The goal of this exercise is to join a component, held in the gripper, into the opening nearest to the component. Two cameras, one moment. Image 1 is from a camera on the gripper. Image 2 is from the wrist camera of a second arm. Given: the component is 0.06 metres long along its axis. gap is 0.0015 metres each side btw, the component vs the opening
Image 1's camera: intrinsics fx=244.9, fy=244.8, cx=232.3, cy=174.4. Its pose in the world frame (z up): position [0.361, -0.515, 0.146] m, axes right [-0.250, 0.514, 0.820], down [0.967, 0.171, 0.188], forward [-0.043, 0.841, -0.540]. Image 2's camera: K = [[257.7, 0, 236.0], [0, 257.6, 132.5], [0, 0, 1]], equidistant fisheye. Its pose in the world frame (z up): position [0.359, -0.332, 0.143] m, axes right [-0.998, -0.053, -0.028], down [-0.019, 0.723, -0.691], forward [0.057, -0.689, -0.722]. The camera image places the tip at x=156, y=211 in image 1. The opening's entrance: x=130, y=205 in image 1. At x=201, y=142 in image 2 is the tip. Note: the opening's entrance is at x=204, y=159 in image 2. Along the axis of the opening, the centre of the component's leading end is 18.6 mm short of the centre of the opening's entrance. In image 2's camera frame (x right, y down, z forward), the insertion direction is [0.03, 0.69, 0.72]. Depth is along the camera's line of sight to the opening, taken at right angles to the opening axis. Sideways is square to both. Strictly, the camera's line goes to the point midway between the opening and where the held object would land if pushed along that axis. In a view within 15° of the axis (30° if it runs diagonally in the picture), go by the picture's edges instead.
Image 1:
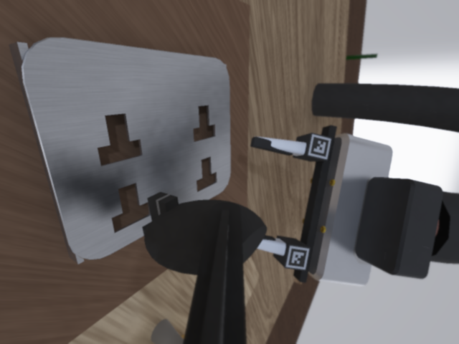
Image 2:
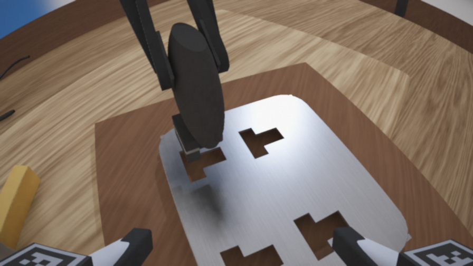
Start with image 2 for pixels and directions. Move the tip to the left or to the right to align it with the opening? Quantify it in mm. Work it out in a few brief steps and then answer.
Tip at x=201, y=142, opening at x=204, y=159
Gap along the axis ≈ 18.6 mm
Pushed straight in, it lands at x=205, y=164
Its miss has a component of 0.6 px to the right
Scale that way ≈ 1.72 px/mm
Offset = 0.6 / 1.72 = 0.3 mm
Final answer: 0.3 mm left

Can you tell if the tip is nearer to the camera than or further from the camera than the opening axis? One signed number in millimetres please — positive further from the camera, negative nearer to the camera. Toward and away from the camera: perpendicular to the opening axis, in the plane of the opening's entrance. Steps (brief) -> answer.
Image 2: tip at x=201, y=142, opening at x=204, y=159
Image 1: tip at x=156, y=211, opening at x=130, y=205
Let g be the gap along the axis, d the offset away from image 2's camera, and s the offset to the right in image 2
s ≈ 0.4 mm
In image 2 it looks 9.0 mm out along the axis: 0.63 g + 0.78 d = 9.0
In image 1 it looks 13.6 mm out along the axis: 0.62 g - 0.67 d - 0.42 s = 13.6
Solving: g = 18.5 mm, d = -3.4 mm
Final answer: -3.4

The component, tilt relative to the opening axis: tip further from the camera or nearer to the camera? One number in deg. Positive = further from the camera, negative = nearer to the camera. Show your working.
If it were straight, the component would be seen about 43° from end-on
It's seen about 43° from end-on
Its rear end leans 43 - 43 = 0°
Final answer: 0
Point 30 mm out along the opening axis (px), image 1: x=165, y=220
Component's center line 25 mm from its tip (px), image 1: x=189, y=224
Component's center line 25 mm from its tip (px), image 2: x=196, y=105
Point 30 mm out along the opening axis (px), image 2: x=196, y=122
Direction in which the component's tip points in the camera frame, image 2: [0.00, 0.70, 0.71]
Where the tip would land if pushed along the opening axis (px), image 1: x=135, y=203
